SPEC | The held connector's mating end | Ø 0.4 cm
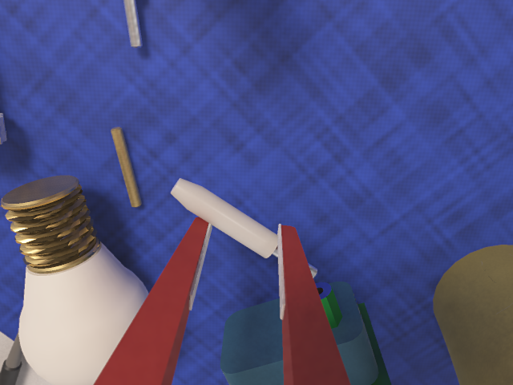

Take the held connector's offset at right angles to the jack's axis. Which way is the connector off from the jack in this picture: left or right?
right
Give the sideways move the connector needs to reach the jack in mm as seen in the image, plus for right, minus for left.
-1.3 mm
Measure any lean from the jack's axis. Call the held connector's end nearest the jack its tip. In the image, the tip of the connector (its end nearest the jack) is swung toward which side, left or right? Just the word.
right
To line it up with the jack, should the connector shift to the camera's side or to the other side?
the other side
